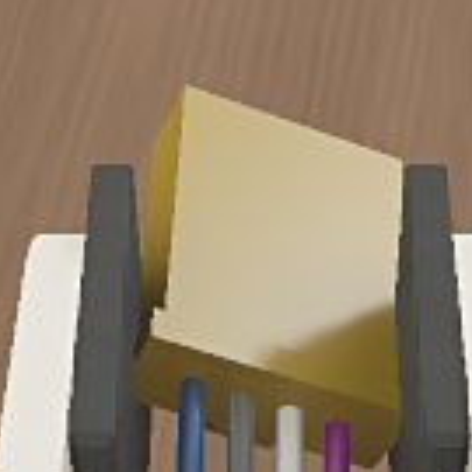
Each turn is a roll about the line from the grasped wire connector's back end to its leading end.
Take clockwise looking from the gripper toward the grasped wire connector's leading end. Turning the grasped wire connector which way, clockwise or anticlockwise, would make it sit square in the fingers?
anticlockwise

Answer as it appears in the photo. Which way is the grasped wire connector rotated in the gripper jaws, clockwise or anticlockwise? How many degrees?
clockwise, 24 degrees

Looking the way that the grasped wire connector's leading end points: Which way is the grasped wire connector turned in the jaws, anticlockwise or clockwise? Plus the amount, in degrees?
clockwise, 24 degrees

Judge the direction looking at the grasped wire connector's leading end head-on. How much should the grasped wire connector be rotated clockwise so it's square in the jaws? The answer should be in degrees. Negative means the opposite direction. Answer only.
24
